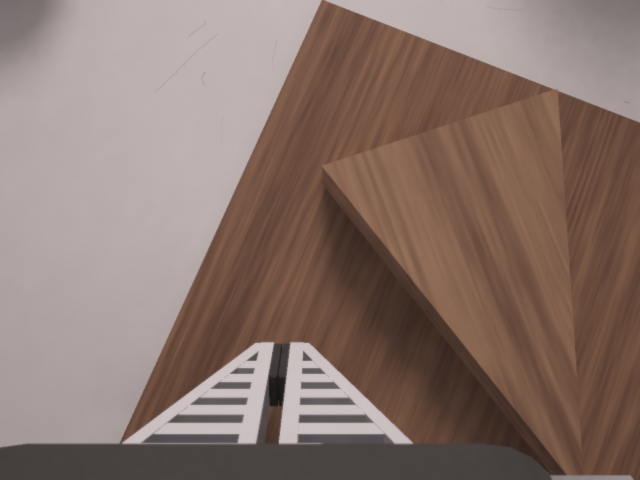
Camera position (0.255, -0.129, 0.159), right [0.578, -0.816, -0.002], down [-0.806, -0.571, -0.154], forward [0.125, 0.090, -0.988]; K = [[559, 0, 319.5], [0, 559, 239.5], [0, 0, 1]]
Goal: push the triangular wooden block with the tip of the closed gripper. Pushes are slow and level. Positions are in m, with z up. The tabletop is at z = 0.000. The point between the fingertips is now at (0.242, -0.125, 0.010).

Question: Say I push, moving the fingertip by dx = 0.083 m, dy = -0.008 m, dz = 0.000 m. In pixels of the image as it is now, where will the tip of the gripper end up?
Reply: (480, 125)

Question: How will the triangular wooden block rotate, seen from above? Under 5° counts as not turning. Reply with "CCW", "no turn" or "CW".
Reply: CW

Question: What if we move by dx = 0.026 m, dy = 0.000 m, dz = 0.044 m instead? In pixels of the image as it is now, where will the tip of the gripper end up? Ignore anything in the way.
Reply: (347, 255)

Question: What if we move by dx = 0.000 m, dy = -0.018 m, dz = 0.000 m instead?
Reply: (339, 398)

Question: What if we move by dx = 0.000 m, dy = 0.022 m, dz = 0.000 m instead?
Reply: (214, 307)
